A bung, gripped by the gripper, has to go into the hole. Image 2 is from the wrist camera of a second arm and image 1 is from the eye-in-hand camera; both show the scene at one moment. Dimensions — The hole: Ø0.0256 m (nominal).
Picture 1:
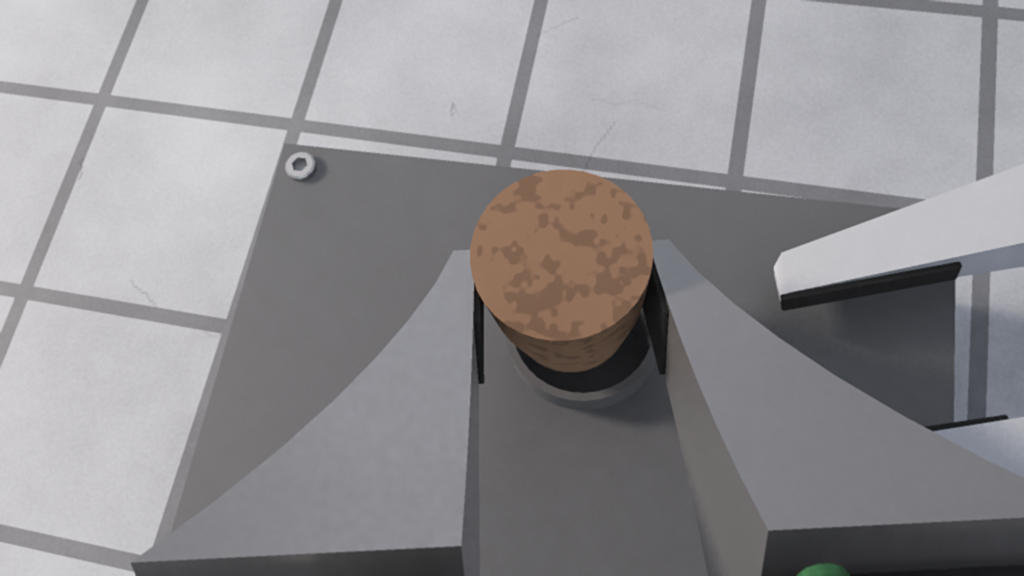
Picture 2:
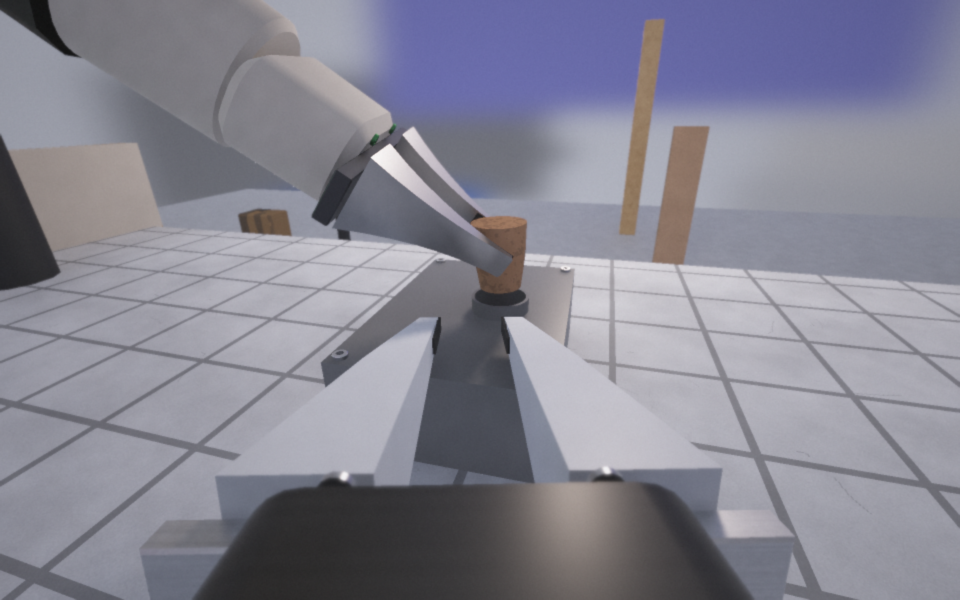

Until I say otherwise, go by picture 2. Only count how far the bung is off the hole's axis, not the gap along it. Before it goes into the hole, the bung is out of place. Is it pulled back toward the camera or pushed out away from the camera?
Pushed out
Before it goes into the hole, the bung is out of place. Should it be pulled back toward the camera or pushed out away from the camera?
Pulled back
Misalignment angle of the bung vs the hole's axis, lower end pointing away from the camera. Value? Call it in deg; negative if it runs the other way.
0
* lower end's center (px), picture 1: (570, 316)
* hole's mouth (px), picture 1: (582, 324)
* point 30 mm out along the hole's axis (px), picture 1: (575, 261)
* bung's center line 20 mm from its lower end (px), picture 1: (564, 279)
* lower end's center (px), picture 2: (500, 285)
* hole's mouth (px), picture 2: (500, 295)
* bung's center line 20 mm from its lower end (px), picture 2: (499, 246)
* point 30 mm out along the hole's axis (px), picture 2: (500, 236)
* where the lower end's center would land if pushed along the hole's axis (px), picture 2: (500, 294)
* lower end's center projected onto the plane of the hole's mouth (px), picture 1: (572, 324)
